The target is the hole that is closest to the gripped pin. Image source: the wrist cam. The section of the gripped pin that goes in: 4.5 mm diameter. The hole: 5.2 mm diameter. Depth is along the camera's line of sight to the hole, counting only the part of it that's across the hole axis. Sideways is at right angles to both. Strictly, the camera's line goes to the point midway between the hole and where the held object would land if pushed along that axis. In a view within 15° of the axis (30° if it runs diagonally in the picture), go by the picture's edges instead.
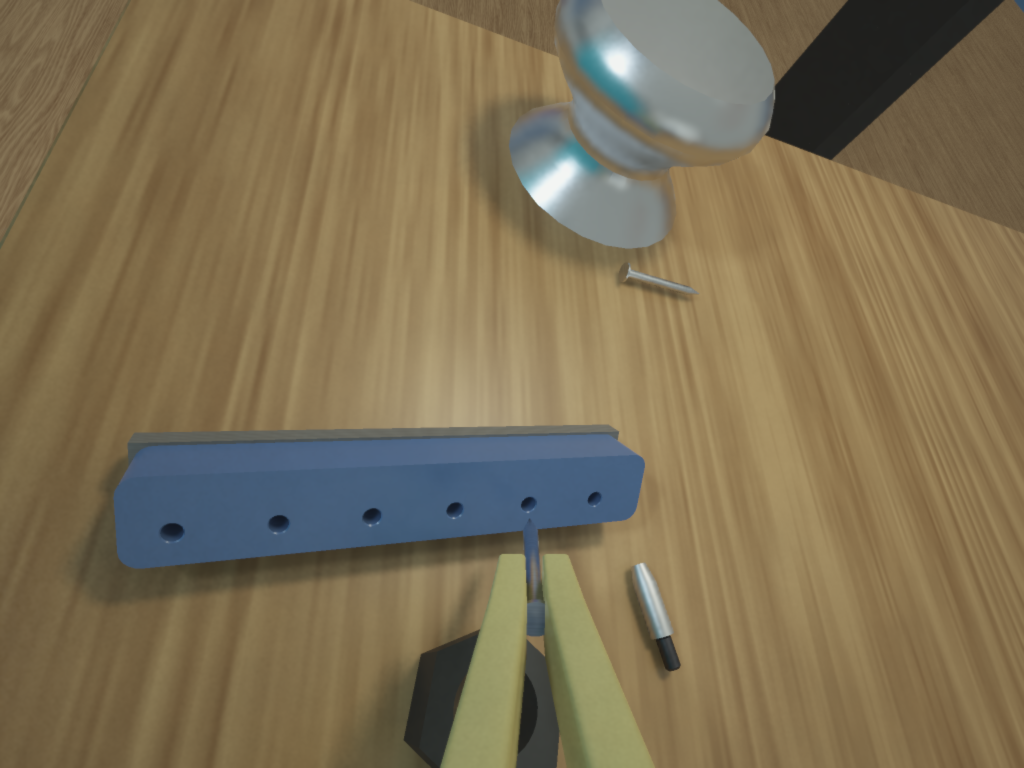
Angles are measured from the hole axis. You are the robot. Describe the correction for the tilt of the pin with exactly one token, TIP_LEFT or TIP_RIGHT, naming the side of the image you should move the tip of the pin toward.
TIP_LEFT
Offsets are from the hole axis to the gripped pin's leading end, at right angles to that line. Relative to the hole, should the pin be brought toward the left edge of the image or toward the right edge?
It should be brought toward the right edge.
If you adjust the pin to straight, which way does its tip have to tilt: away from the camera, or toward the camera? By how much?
Toward the camera, 13 degrees
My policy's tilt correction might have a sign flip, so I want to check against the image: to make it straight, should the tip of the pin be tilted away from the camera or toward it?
The tip should be tilted toward the camera.
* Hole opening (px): (528, 504)
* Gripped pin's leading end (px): (529, 519)
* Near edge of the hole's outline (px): (524, 499)
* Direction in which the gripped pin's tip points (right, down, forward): [0.00, -0.30, 0.96]
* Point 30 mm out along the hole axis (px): (572, 556)
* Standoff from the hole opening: 7 mm
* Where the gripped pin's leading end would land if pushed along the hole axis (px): (521, 509)
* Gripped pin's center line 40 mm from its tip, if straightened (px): (594, 599)
